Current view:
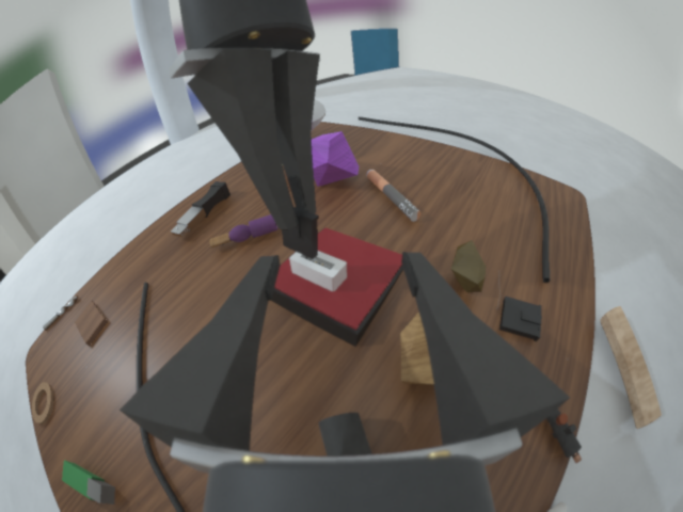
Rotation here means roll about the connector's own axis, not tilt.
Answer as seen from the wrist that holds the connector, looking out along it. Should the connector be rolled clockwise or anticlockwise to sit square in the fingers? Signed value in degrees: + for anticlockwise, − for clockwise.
0
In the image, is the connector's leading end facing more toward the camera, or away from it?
away
